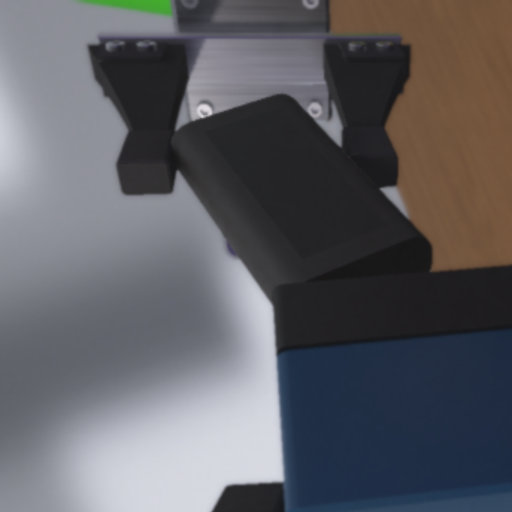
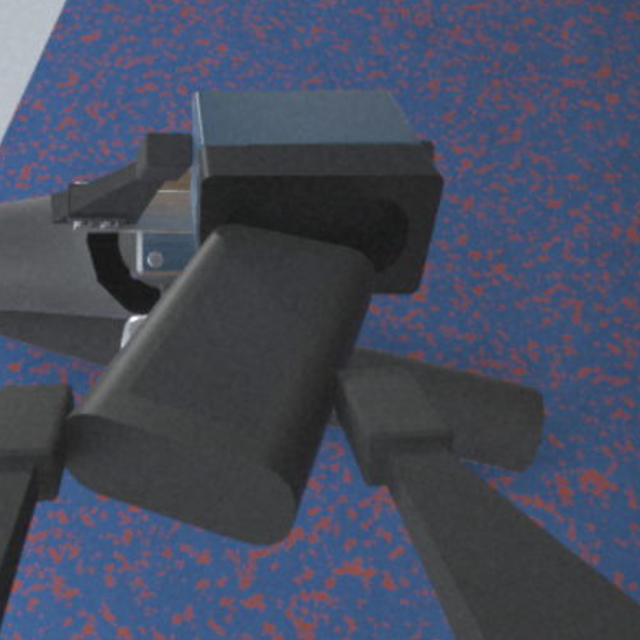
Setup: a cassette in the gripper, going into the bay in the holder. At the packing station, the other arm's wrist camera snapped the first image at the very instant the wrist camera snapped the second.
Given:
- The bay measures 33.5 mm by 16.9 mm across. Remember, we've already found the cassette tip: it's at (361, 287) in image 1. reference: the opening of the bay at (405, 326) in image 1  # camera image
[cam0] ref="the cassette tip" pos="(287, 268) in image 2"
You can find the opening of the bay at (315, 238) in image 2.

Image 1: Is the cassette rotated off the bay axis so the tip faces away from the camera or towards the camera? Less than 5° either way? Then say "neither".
neither

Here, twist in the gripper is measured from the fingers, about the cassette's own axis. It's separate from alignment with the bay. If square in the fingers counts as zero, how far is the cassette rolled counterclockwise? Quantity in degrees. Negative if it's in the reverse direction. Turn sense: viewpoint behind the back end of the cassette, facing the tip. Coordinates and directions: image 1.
-5

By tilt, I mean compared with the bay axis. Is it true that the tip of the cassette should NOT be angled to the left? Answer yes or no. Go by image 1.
no

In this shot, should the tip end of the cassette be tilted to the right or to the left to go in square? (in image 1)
It should be tilted to the left.

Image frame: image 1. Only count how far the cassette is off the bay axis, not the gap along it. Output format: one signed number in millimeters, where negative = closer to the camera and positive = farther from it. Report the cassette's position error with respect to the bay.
-0.8

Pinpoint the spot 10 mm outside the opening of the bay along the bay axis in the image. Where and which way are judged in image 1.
(397, 282)

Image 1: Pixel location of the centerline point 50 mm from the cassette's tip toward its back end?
(246, 145)

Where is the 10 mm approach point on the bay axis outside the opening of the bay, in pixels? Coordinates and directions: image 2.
(325, 270)

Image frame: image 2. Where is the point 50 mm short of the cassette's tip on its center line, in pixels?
(183, 457)

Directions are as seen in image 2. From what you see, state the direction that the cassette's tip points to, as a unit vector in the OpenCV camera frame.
[0.37, -0.48, 0.80]

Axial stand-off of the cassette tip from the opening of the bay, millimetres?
9.5 mm

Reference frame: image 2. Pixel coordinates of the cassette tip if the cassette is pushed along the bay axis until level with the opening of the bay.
(280, 239)

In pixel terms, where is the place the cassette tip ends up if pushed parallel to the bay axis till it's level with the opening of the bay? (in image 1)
(368, 329)
